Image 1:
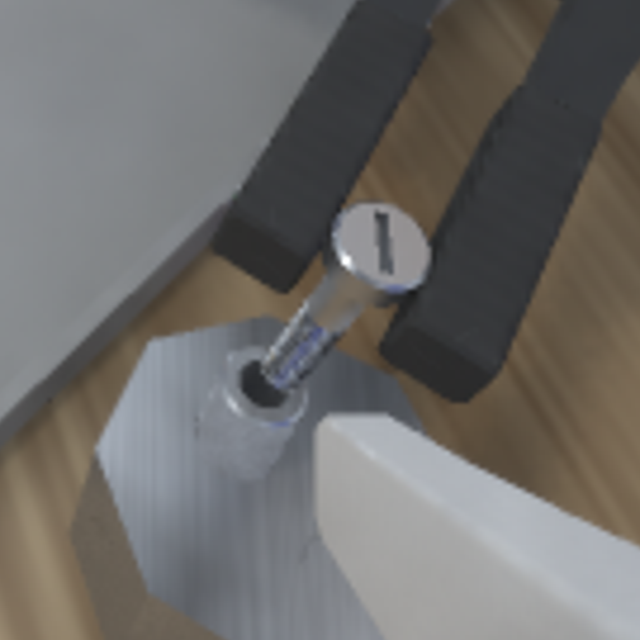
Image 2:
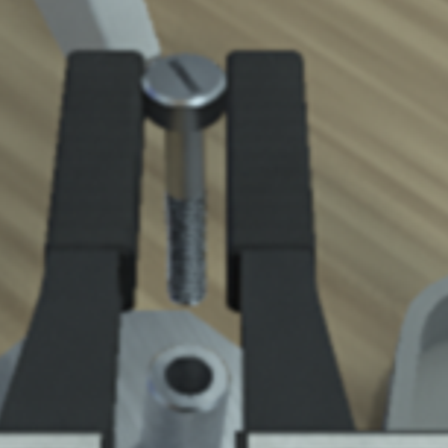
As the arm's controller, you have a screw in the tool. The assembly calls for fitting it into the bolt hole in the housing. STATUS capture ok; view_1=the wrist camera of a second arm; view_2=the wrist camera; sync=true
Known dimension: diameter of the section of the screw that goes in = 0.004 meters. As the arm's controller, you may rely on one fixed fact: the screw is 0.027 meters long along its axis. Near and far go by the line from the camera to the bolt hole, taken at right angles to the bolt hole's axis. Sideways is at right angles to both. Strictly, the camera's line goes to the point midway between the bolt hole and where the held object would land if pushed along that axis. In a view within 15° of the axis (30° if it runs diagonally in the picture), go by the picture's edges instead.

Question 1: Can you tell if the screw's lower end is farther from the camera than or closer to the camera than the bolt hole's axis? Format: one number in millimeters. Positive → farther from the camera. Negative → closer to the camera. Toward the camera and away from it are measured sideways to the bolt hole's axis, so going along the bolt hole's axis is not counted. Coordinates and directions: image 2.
3.0
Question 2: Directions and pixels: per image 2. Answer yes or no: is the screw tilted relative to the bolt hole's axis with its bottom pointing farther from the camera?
No
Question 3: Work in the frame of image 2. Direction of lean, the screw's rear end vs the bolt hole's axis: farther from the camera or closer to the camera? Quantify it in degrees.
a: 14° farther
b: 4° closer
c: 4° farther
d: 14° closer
c
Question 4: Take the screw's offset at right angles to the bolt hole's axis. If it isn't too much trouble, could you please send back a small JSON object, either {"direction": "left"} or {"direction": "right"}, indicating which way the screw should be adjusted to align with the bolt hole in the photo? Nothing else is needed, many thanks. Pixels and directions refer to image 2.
{"direction": "right"}
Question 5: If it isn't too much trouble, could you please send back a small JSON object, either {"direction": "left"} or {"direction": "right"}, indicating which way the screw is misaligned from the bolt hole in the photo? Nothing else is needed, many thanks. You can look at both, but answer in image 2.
{"direction": "left"}
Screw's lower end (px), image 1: (282, 370)
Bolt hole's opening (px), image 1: (264, 384)
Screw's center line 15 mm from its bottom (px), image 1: (333, 306)
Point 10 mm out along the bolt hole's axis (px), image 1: (288, 335)
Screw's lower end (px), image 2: (187, 293)
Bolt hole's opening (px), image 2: (189, 375)
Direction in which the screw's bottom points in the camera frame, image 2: [0.00, 0.83, 0.56]
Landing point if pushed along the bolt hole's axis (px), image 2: (180, 350)
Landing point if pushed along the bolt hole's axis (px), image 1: (260, 413)
